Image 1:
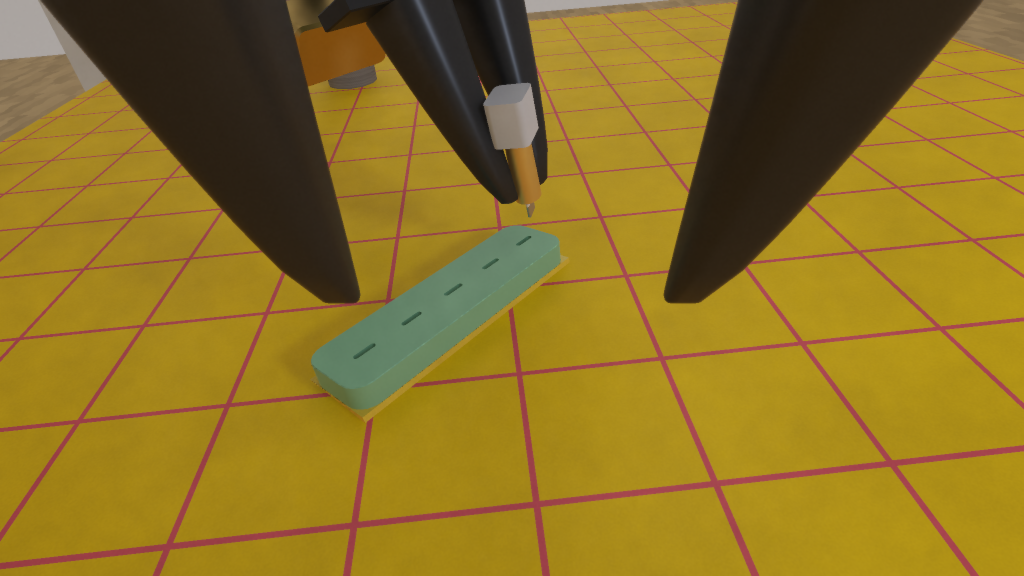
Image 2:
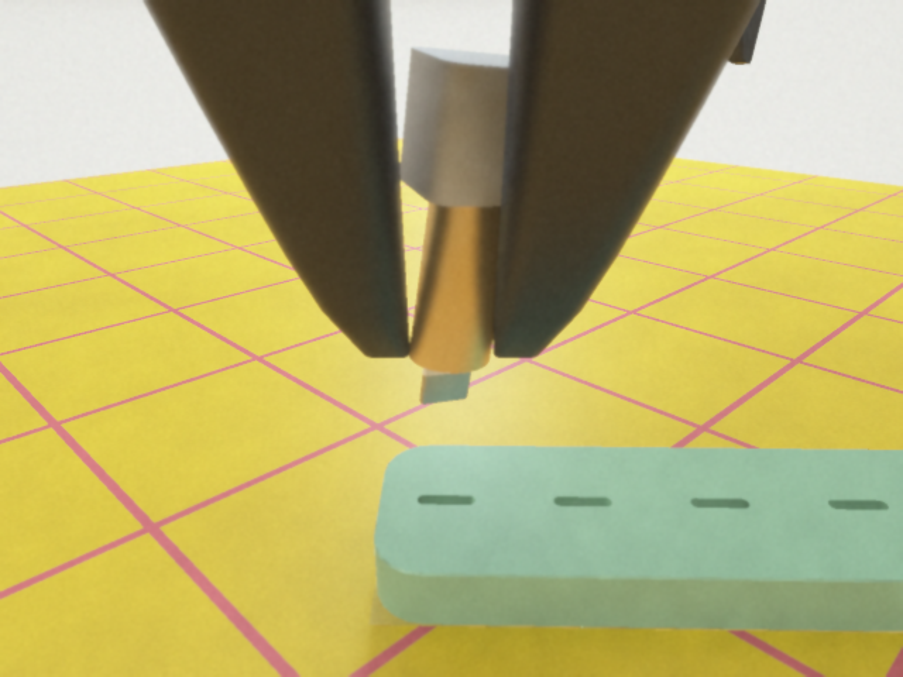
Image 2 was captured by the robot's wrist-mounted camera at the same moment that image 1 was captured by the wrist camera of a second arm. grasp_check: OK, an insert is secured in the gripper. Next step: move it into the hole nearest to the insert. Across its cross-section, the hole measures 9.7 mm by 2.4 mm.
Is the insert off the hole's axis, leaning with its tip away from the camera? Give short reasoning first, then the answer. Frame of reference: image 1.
Tip at (531, 212)
50 mm back along its center line: (509, 102)
If it were straight, that would be at (518, 96)
The difference has a component of 3.5 px toward the camera
At about 0.73 px/mm, that's 3.5 / 0.73 = 4.8 mm
Its back end leans asin(4.8 / 50) = 6° that way, so its tip points away from the camera
Answer: Yes
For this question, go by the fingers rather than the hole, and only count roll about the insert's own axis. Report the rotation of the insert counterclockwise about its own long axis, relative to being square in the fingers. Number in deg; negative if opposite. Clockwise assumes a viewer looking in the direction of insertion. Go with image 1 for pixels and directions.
24
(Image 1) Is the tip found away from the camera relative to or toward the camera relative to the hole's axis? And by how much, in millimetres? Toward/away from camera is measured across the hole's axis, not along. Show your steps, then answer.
Image 1: tip at (531, 212), hole at (523, 240)
Image 2: tip at (443, 399), hole at (446, 499)
Let g be the gap along the axis, d the offset away from image 1's camera, and s the offset to the right in image 1
s ≈ 5.0 mm
In image 1 it looks 11.9 mm out along the axis: 0.87 g + 0.49 d - 0.01 s = 11.9
In image 2 it looks 16.2 mm out along the axis: 0.77 g - 0.42 d + 0.48 s = 16.2
Solving: g = 15.9 mm, d = -3.8 mm
Answer: Toward, 3.8 mm
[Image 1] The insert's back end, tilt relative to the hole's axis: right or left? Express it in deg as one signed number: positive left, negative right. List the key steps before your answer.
Tip at (531, 212)
50 mm back along its center line: (509, 102)
If it were straight, that would be at (518, 96)
The difference has a component of 10.5 px left
At about 2.61 px/mm, that's 10.5 / 2.61 = 4.0 mm
Its back end leans asin(4.0 / 50) = 5° that way, so its tip points right
Answer: 5
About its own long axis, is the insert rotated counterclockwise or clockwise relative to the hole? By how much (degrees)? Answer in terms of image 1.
Counterclockwise, 25 deg
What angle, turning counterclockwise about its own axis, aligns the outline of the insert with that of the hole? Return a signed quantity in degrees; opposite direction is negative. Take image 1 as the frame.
-25
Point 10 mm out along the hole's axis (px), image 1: (521, 221)
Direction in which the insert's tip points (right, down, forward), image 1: [0.20, 0.75, 0.63]
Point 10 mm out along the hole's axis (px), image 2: (446, 451)
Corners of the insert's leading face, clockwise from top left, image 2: (419, 400), (463, 395), (467, 399), (422, 404)
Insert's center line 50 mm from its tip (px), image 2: (487, 84)
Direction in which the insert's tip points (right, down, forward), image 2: [-0.12, 0.89, 0.45]
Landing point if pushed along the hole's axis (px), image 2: (444, 476)
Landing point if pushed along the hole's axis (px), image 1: (535, 243)
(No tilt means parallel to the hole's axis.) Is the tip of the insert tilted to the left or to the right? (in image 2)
The tip is tilted to the left.
